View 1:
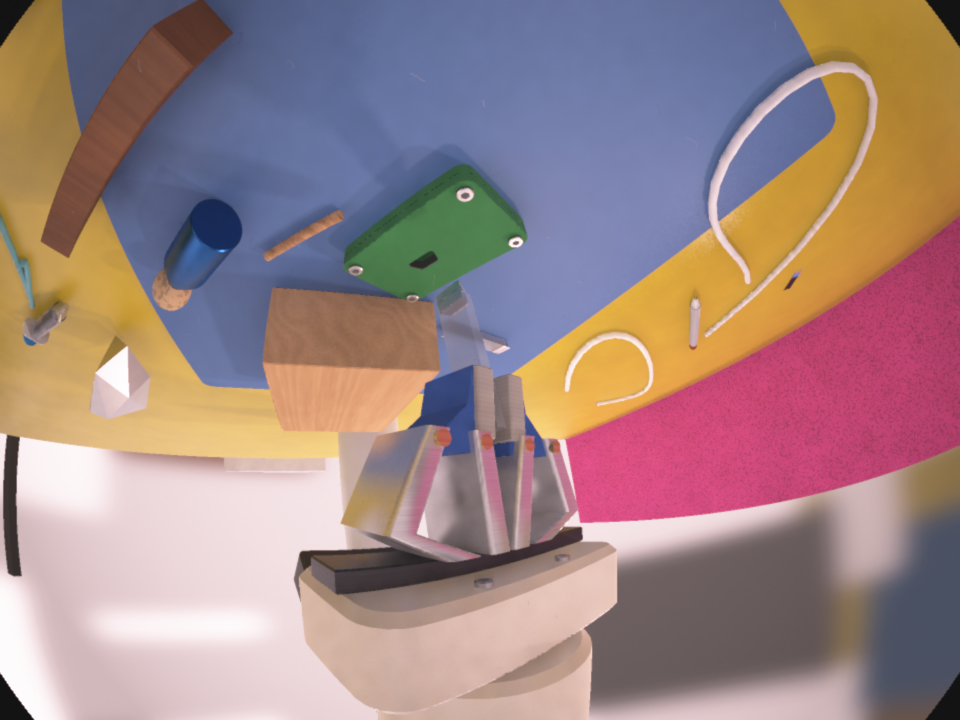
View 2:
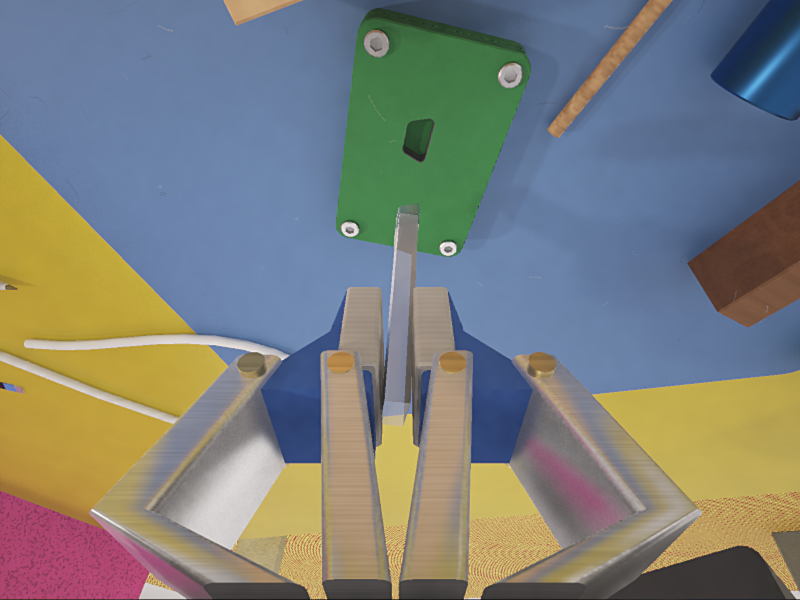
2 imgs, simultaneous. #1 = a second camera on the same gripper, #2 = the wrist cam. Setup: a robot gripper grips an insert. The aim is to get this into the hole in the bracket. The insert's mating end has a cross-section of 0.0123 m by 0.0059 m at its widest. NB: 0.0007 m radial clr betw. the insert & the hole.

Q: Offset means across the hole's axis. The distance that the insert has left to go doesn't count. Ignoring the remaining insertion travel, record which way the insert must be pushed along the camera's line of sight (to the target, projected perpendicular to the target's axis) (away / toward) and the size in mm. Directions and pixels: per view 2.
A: Toward, 12.7 mm

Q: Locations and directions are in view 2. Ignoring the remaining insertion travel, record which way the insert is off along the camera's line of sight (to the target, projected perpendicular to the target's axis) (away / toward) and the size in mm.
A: Away, 12.7 mm

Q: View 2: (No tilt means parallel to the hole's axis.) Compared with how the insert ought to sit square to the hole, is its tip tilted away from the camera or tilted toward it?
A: Toward it

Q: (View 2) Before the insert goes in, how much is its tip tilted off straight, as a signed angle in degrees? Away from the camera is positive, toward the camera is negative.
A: -8°

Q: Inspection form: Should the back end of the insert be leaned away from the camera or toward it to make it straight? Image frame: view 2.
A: The back end should be leaned 8° toward the camera.

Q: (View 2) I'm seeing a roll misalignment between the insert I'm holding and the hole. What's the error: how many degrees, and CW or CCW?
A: 5° CCW

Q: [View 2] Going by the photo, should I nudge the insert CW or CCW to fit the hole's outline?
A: Nudge it 5° CW.

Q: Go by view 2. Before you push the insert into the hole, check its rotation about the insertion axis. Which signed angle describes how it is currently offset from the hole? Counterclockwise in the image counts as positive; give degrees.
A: +5°

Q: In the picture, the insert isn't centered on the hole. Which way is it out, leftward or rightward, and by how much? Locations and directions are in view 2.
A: Leftward, 1.2 mm

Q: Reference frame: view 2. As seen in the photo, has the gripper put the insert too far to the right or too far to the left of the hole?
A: It has put it too far to the left.

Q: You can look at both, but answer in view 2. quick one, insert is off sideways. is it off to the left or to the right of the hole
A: to the left
